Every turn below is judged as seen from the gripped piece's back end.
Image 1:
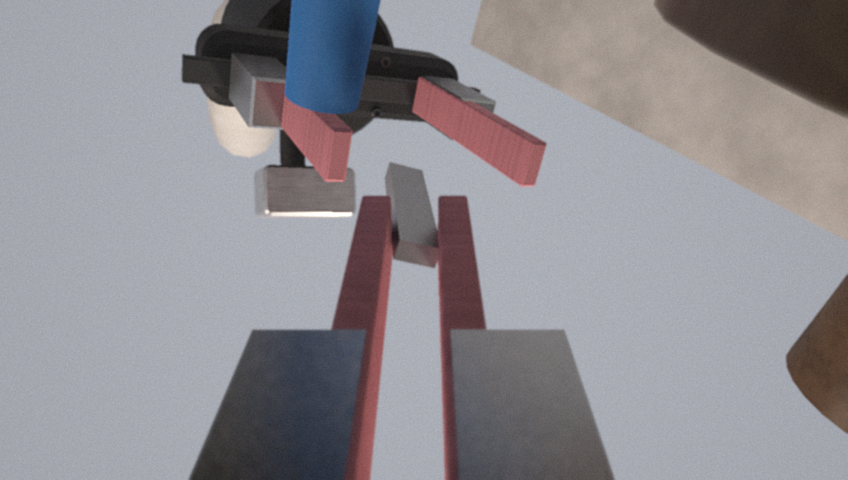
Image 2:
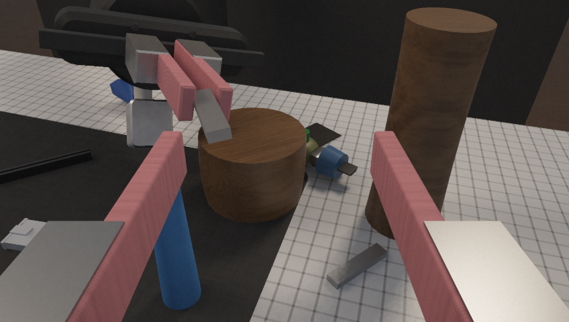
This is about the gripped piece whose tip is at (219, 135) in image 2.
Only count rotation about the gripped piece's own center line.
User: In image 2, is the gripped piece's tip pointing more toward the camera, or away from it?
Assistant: toward
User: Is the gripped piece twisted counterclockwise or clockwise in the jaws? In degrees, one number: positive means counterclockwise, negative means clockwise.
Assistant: -18
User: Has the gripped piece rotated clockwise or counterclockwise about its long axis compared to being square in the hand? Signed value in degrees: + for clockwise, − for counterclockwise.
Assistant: 18
